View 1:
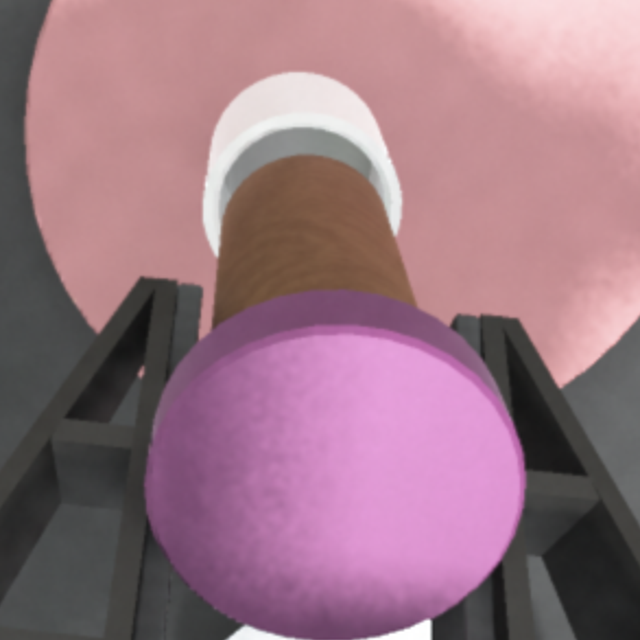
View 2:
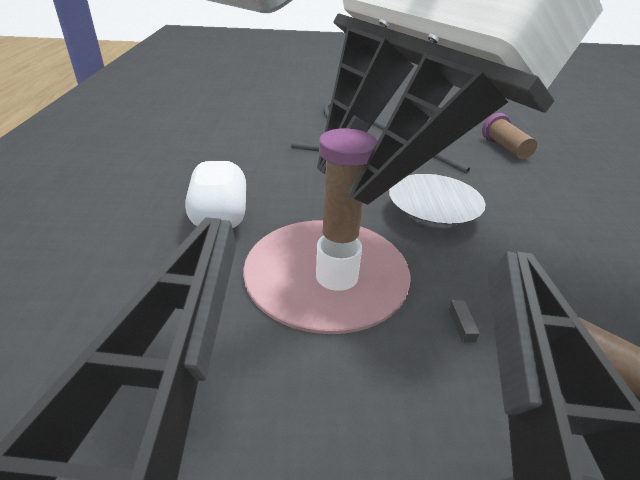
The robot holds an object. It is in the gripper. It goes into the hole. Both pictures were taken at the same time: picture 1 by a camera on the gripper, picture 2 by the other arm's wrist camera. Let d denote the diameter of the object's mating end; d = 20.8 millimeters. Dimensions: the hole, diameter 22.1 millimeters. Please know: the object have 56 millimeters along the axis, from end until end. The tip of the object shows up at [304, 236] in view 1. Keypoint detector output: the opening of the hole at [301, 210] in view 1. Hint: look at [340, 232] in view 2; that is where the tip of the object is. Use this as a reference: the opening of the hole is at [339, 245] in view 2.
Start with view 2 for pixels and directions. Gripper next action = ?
It's lined up and straight, so guide it straight in.
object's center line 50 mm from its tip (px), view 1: [329, 459]
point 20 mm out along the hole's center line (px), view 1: [308, 269]
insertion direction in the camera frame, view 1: [0.04, -0.42, 0.91]
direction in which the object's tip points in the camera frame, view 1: [0.04, -0.42, 0.91]
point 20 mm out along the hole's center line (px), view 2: [342, 216]
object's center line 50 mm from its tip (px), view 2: [347, 150]
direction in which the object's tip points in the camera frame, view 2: [-0.04, 0.80, 0.60]
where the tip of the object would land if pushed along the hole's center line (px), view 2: [339, 245]
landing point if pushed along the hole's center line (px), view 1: [301, 210]
